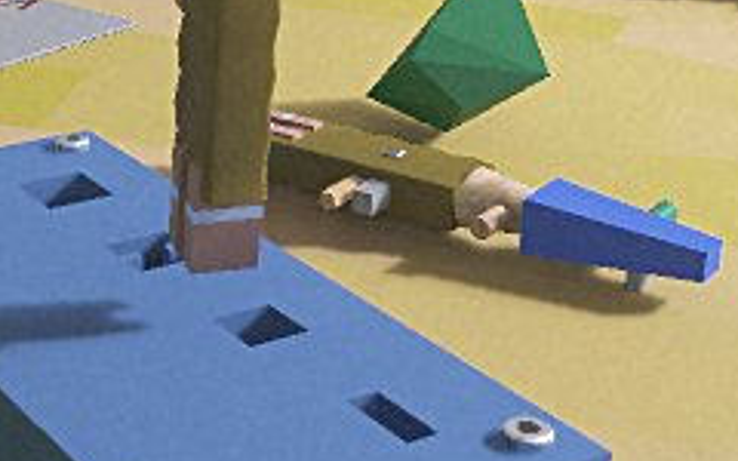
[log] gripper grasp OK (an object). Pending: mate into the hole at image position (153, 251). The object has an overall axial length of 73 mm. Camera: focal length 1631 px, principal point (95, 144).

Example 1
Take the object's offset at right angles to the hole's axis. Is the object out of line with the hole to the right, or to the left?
right

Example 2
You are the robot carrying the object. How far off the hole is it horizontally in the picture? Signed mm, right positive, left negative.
+7 mm

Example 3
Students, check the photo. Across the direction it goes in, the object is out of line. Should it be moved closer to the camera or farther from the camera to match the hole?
Farther

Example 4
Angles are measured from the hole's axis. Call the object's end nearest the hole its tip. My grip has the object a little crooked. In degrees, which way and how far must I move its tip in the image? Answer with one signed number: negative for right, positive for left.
-3°

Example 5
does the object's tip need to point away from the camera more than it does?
no

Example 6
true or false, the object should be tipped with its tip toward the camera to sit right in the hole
true

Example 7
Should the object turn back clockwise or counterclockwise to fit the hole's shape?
counterclockwise
